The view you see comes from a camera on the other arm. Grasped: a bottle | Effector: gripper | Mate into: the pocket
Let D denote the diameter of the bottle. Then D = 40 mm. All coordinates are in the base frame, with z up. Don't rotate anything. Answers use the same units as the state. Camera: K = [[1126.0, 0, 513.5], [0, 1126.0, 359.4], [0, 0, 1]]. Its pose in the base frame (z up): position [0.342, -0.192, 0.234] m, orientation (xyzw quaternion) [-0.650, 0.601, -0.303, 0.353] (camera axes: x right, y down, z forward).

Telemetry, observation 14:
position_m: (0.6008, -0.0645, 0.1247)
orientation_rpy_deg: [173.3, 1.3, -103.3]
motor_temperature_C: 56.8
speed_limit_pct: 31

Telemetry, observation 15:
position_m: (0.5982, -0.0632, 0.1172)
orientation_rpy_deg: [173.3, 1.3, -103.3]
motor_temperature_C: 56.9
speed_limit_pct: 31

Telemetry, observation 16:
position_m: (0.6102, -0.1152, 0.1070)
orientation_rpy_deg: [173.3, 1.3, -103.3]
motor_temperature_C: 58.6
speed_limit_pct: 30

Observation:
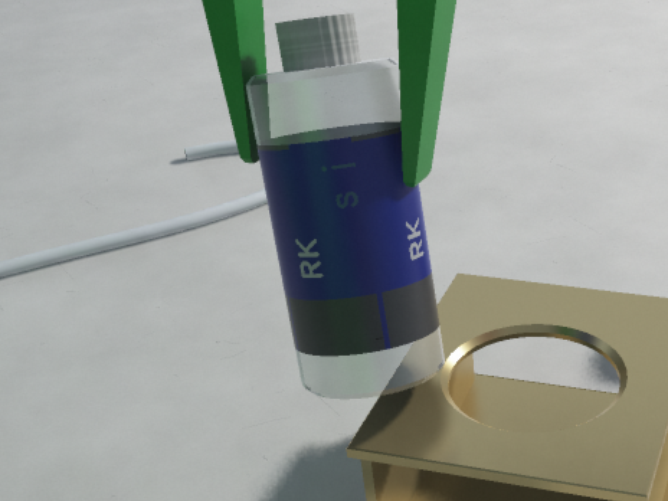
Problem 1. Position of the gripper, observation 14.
(0.6008, -0.0645, 0.1247)
